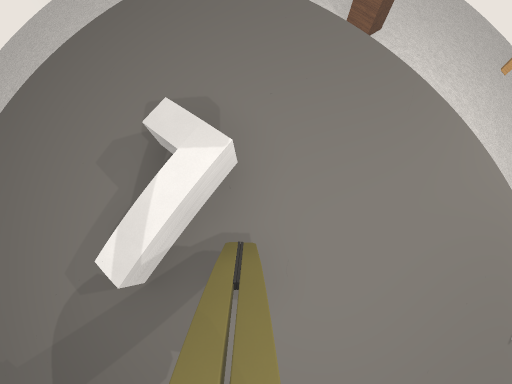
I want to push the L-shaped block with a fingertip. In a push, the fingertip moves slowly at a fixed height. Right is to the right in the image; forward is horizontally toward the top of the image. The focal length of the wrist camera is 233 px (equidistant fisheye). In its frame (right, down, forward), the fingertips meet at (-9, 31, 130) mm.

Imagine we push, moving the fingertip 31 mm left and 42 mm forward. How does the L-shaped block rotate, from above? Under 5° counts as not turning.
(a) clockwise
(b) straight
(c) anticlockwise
c

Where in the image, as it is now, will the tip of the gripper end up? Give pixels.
(192, 176)

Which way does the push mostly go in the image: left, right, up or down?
up

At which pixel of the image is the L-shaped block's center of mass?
(170, 188)

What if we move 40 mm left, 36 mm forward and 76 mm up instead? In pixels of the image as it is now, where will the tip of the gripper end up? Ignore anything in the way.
(109, 123)

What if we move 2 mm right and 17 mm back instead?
(245, 275)

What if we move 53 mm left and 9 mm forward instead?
(155, 228)

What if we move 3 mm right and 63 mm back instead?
(246, 349)

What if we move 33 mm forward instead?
(241, 189)
